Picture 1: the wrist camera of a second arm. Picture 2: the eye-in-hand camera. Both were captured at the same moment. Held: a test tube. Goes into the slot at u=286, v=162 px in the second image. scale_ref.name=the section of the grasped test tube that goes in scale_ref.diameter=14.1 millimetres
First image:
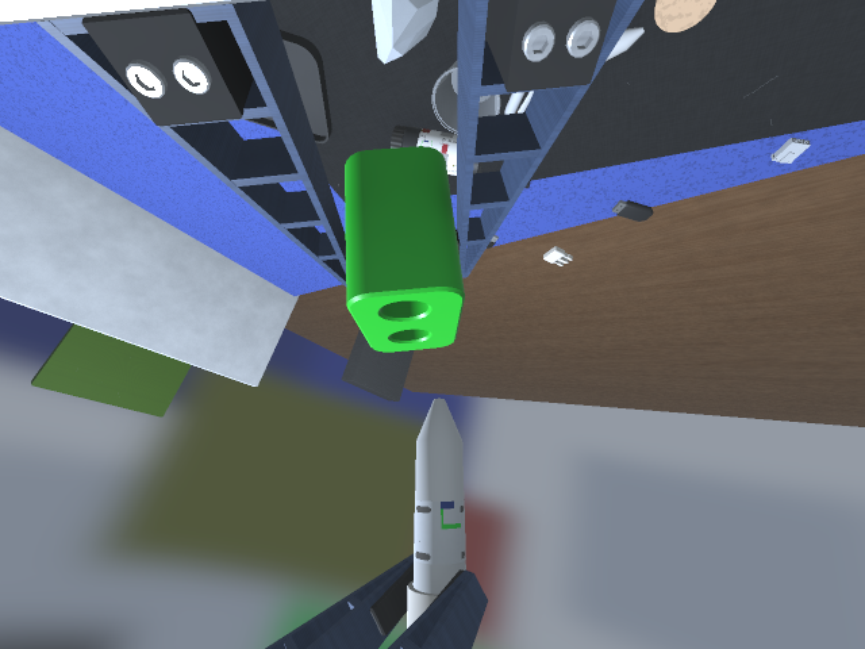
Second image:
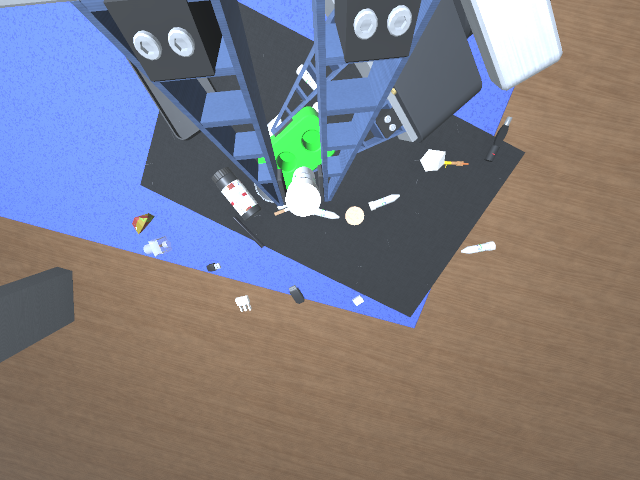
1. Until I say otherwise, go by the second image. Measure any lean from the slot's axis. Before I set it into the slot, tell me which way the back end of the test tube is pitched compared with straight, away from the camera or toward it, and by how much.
Toward the camera by 6°

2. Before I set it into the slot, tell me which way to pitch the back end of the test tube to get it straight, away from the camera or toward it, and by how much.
Away from the camera by 6°
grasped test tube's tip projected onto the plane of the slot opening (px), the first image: [431, 325]
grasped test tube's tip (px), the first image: [439, 399]
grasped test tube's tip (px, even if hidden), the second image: [304, 173]
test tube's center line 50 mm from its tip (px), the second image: [303, 195]
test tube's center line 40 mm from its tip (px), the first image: [439, 546]
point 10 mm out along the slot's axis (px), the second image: [286, 166]
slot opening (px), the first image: [410, 336]
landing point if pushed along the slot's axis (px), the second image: [303, 162]
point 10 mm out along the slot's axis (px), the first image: [412, 363]
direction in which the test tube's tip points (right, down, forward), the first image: [0.00, -0.92, 0.39]
